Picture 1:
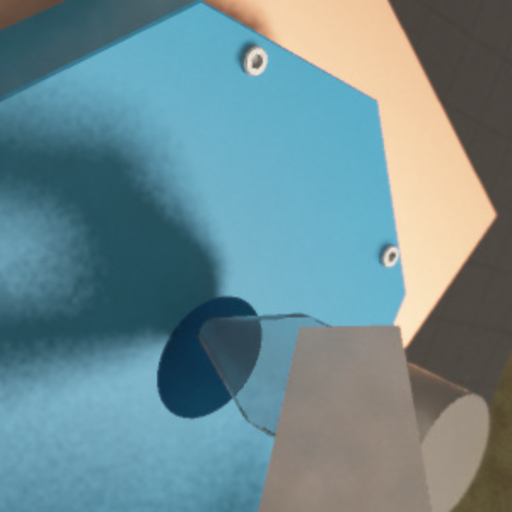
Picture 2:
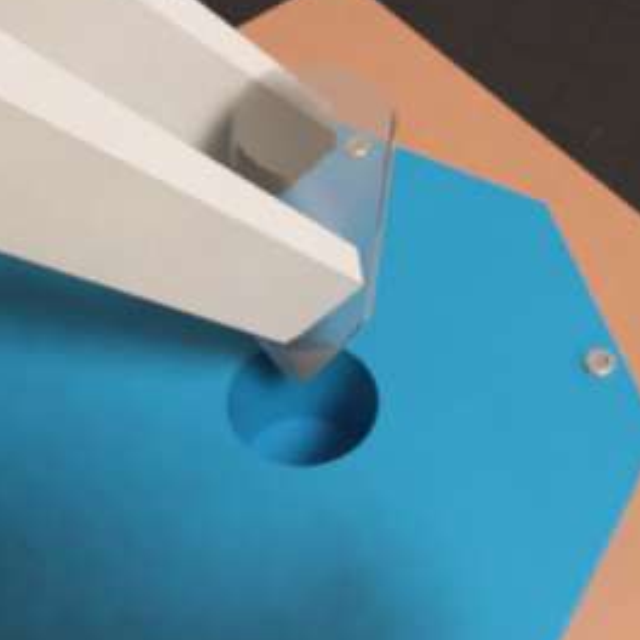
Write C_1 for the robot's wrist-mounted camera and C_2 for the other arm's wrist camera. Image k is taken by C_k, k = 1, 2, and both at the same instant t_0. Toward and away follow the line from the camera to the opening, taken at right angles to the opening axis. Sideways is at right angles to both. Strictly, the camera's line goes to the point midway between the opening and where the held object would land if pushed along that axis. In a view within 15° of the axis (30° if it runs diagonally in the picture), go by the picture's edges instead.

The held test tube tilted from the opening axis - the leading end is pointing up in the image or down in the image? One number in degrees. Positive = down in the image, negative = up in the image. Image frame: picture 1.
+2.7
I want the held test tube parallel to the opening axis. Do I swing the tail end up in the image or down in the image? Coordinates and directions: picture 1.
Down
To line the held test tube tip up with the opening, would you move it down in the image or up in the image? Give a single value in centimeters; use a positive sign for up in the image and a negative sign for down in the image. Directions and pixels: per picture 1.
-0.34
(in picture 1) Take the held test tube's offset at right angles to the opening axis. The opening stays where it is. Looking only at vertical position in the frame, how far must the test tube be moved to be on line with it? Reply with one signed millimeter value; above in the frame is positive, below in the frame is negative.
-3.4 mm
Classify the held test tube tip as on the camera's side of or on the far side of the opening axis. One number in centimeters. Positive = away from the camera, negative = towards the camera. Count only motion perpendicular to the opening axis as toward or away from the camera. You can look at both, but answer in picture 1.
-0.41
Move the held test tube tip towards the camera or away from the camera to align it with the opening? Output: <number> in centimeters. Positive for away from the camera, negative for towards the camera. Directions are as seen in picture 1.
+0.41
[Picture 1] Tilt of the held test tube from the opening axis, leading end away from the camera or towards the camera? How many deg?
Towards, 2.0 degrees
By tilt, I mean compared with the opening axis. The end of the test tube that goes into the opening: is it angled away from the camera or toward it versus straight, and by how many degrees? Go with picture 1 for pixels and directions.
Toward the camera, 2.0°
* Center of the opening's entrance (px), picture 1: [211, 357]
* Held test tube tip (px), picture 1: [210, 331]
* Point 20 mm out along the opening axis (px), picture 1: [294, 411]
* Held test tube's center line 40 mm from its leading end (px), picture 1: [407, 438]
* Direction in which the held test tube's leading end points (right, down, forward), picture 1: [-0.73, -0.28, 0.62]
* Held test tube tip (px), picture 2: [299, 369]
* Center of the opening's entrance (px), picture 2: [302, 400]
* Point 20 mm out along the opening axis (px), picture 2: [299, 313]
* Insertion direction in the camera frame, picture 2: [0.03, 0.48, 0.87]
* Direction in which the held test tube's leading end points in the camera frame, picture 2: [-0.03, 0.49, 0.87]
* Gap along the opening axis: 0.03 cm
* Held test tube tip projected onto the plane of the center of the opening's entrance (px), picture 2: [299, 370]
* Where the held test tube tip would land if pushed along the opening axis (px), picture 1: [208, 330]
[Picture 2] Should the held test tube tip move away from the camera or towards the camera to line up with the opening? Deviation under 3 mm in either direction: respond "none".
Towards
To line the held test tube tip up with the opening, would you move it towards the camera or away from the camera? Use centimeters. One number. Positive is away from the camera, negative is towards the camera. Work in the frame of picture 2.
-0.53
